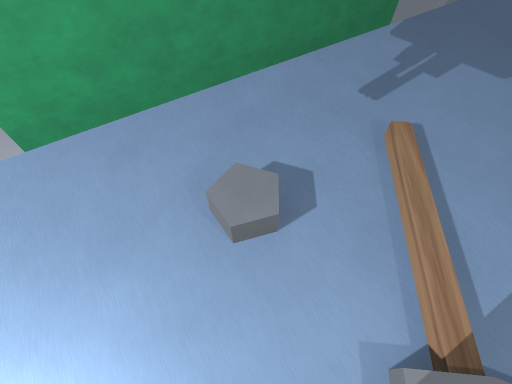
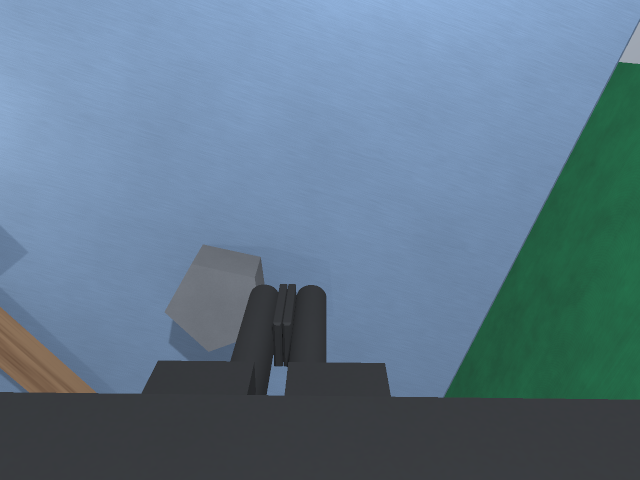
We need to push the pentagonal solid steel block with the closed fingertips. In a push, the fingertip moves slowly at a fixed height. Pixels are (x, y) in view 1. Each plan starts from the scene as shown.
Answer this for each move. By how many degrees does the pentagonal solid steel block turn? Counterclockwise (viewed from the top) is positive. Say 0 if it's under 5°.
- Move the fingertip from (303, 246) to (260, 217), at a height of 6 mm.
0
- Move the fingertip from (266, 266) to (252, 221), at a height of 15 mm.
0
